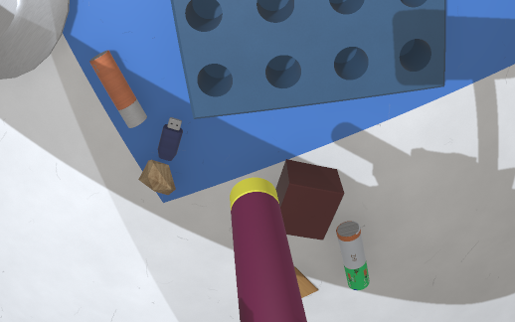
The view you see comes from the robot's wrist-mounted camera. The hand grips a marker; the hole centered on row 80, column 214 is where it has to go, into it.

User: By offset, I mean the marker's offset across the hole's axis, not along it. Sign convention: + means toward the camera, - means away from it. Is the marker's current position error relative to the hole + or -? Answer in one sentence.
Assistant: The error is -.

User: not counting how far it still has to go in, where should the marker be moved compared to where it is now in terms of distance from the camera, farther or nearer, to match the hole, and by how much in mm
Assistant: nearer, 10 mm

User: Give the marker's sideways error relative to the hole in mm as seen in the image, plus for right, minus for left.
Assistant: +21 mm

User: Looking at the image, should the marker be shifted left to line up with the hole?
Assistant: Yes

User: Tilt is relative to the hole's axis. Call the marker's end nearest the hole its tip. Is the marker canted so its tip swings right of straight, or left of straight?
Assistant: Left

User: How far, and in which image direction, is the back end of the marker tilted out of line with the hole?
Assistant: 5° to the right

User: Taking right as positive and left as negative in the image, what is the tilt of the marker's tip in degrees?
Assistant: -5°
